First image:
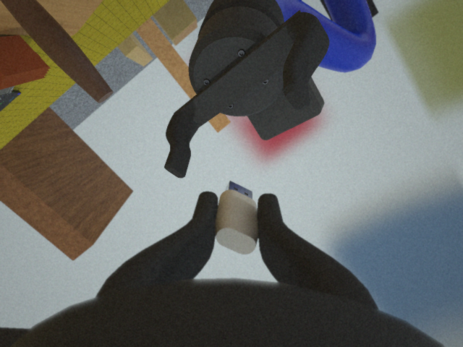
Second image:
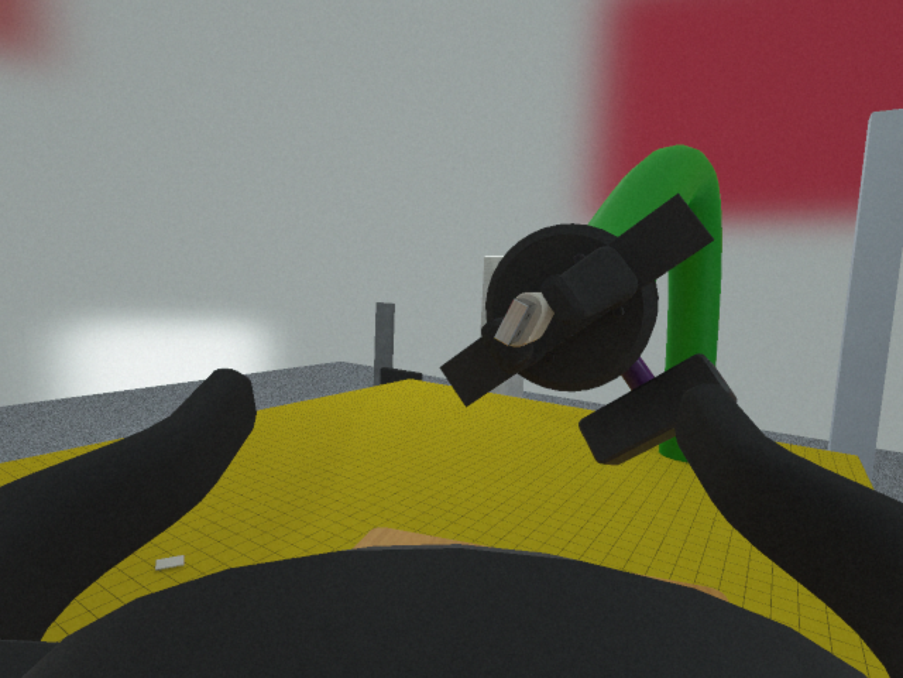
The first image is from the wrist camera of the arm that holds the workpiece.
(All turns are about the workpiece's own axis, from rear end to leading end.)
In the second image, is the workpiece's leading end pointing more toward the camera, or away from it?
Toward
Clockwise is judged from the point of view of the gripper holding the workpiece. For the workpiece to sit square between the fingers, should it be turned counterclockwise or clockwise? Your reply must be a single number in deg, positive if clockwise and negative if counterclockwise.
-27
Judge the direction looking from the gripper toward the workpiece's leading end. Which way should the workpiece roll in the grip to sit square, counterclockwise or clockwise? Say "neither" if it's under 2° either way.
Counterclockwise
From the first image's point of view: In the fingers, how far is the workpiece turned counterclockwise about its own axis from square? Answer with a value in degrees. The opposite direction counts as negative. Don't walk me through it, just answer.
-27
